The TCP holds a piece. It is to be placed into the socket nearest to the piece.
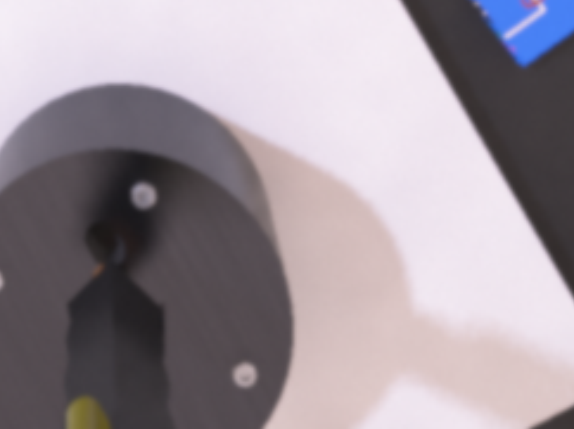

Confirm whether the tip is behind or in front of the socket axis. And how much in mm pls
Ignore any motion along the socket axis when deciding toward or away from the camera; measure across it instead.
4.7 mm behind

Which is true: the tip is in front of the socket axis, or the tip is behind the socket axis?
behind

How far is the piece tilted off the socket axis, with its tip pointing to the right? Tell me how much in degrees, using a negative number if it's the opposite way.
-4

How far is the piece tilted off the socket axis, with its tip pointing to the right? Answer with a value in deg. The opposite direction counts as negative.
-4

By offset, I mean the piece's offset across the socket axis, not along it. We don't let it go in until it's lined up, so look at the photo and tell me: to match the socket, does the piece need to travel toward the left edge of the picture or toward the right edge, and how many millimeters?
Toward the left edge, 2.2 mm

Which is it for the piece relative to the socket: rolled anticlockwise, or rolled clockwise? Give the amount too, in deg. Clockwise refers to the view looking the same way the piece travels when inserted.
16° anticlockwise

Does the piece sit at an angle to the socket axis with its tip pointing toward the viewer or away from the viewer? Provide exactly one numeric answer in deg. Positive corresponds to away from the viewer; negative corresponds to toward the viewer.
0

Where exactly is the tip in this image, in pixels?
x=113, y=283

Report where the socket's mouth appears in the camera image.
x=104, y=244

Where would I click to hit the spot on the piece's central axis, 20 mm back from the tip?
x=115, y=355

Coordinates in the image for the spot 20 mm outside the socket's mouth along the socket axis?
x=98, y=308

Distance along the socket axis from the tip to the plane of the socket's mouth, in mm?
4.0 mm

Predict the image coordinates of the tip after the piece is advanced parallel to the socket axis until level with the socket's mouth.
x=114, y=271

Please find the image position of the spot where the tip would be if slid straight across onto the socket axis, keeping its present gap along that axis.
x=103, y=255
